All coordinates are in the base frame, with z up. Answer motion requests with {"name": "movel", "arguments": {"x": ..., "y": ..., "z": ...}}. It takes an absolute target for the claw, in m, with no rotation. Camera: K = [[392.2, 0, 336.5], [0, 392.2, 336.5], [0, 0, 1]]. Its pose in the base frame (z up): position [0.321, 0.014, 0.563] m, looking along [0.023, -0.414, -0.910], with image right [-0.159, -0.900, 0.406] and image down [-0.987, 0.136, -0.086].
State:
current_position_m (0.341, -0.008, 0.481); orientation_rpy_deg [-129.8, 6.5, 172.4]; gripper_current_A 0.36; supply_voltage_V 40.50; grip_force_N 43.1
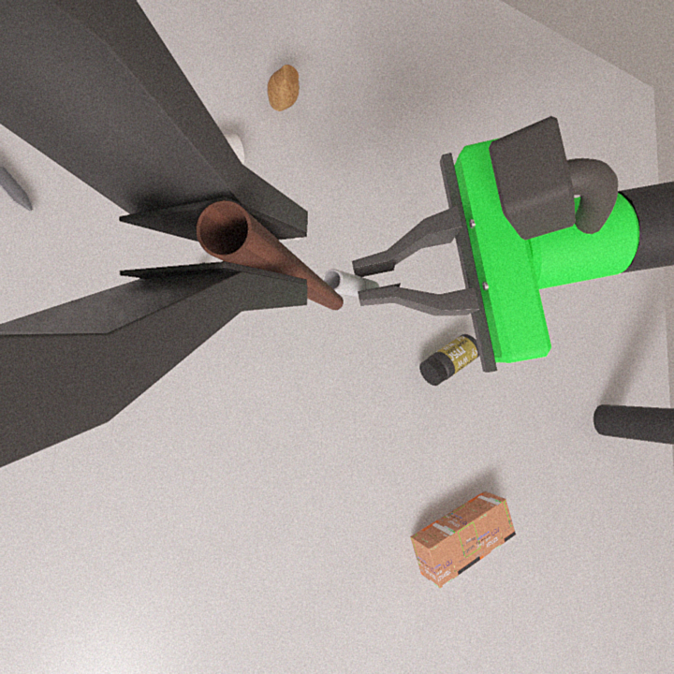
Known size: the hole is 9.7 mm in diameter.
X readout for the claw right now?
0.341 m
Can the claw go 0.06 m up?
{"name": "movel", "arguments": {"x": 0.341, "y": -0.008, "z": 0.541}}
